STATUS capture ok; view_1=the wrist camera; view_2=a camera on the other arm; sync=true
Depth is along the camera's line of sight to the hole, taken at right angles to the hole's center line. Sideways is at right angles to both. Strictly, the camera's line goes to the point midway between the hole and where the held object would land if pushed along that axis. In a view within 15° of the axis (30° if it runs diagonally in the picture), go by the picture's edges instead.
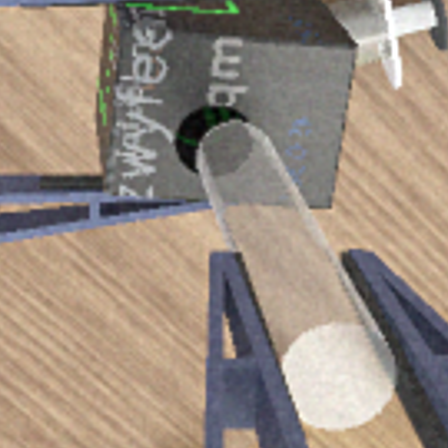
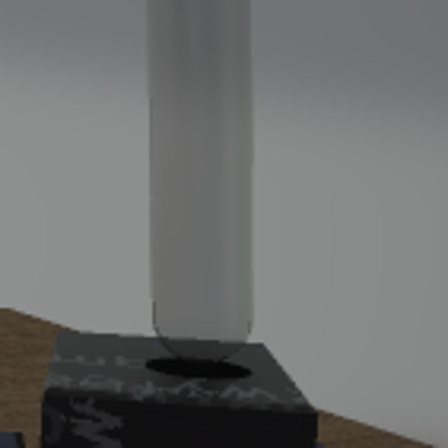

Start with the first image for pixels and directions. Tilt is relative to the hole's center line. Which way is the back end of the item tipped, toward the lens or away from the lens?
Toward the lens
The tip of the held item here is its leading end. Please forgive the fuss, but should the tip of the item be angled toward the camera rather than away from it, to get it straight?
Yes
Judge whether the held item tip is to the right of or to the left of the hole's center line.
right
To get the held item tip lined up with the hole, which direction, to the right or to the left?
left
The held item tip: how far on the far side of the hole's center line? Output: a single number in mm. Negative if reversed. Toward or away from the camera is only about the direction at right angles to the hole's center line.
2.1
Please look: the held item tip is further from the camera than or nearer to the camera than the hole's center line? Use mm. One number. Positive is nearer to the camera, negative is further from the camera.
-2.1
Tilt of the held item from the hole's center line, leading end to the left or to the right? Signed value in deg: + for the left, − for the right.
1
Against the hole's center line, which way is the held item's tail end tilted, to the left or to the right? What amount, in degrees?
right, 1 degree
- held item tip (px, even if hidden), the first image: (230, 147)
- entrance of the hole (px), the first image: (214, 141)
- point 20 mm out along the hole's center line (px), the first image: (231, 188)
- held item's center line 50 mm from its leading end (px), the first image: (286, 266)
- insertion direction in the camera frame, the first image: [-0.01, -0.30, 0.95]
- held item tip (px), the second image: (202, 362)
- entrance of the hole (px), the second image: (197, 368)
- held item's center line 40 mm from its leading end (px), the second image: (199, 64)
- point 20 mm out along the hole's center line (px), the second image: (206, 218)
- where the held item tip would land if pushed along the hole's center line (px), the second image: (202, 364)
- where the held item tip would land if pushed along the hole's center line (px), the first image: (229, 147)
